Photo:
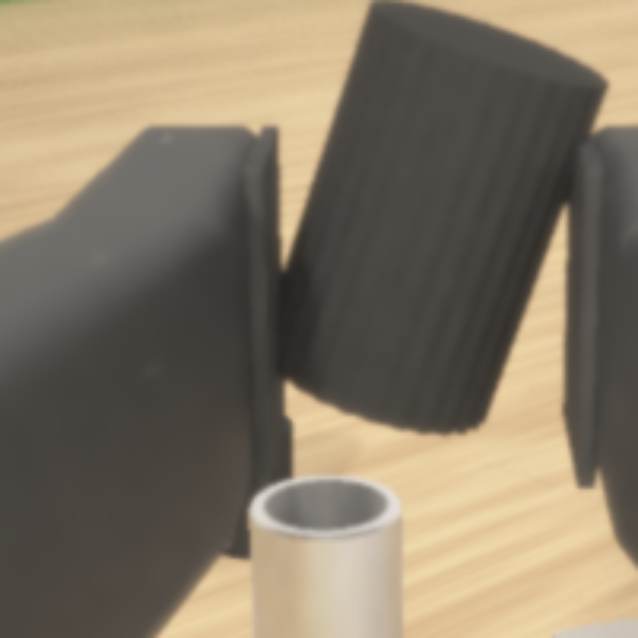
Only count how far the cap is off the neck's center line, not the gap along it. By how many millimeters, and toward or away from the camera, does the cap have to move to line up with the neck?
4.7 mm away from the camera.

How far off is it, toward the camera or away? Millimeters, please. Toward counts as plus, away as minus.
+4.7 mm

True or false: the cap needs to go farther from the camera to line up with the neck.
True

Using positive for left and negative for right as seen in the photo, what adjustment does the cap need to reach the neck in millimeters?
+3.8 mm

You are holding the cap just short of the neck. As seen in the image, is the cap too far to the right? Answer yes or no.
Yes

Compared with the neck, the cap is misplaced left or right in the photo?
Right

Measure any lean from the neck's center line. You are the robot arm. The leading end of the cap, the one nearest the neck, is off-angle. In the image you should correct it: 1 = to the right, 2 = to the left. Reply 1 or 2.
1

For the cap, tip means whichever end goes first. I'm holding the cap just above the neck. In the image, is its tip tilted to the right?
No
